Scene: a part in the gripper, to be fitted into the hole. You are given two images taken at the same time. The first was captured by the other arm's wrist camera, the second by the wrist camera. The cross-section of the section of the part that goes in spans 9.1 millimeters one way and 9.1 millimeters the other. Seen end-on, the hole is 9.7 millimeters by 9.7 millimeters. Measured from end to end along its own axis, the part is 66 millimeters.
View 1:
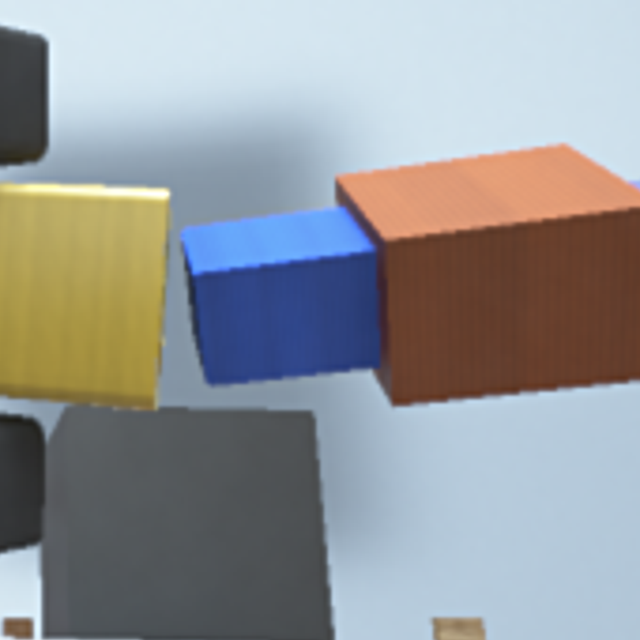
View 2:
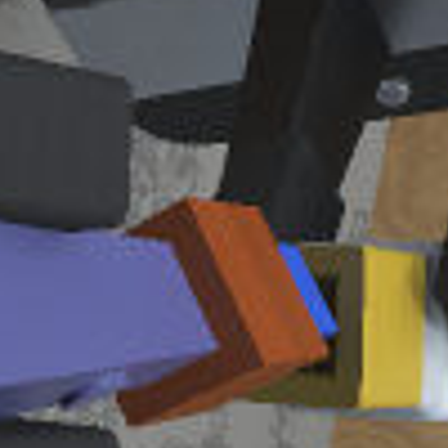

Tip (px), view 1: [192, 305]
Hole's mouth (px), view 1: [163, 305]
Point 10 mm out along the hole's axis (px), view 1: [299, 314]
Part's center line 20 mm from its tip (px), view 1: [475, 271]
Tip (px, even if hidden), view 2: [277, 308]
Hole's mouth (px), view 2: [288, 324]
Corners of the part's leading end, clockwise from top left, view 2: [220, 288], [297, 249], [336, 330], [258, 367]
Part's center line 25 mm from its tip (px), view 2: [176, 313]
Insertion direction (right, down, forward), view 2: [0.70, 0.05, 0.72]
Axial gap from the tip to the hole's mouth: 2.2 mm
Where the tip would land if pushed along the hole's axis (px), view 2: [288, 309]
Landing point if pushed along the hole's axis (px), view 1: [162, 303]
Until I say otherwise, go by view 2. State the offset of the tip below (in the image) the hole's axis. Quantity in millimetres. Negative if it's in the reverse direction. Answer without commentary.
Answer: -1.5
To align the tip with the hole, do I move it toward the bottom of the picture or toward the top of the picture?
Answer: Down
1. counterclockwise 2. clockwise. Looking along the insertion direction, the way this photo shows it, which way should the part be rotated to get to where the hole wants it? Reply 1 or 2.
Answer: 2
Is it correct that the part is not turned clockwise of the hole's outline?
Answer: Yes
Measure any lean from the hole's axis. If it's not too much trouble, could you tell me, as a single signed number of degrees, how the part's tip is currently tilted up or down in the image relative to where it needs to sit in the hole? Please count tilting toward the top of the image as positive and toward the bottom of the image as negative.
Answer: +2°
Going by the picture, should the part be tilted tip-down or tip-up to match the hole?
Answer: tip-down
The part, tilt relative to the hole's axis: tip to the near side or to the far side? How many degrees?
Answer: 11° to the far side
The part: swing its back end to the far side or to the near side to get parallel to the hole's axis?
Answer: Far side
